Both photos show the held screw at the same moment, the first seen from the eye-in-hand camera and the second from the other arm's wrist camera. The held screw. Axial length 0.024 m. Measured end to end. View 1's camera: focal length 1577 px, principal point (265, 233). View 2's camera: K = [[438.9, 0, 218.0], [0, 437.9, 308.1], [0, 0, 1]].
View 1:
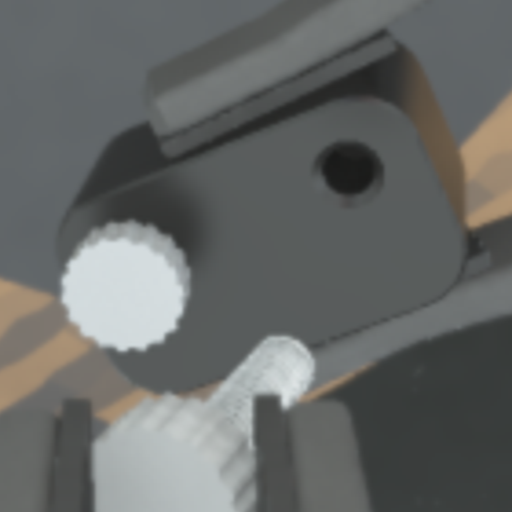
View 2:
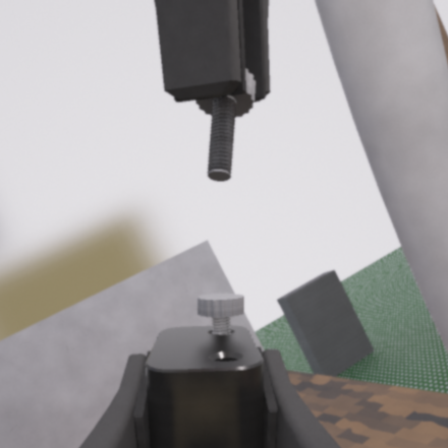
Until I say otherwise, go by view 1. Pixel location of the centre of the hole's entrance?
(348, 174)
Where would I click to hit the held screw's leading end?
(286, 362)
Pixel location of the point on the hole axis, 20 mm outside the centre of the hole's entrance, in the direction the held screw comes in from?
(336, 244)
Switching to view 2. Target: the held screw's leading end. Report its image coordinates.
(219, 176)
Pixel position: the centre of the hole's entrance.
(226, 356)
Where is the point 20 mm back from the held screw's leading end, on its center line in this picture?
(224, 99)
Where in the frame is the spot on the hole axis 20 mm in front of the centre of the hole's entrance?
(224, 275)
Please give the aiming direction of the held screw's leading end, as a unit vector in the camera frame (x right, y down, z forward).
[-0.07, 0.99, -0.15]
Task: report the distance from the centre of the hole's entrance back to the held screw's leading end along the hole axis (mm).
43.0 mm
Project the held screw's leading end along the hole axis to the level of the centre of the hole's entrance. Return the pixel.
(223, 352)
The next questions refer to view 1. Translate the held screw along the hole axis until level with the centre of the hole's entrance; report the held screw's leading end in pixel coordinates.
(321, 188)
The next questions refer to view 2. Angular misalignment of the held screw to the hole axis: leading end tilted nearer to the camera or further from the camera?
nearer
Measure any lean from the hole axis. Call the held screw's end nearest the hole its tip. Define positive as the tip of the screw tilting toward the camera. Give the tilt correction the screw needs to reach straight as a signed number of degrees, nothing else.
-18
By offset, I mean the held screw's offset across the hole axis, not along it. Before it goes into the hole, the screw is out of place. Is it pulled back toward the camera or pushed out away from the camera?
Pushed out
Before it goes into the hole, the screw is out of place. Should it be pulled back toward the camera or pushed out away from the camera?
Pulled back
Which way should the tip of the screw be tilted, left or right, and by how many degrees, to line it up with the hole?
Right, 5 degrees
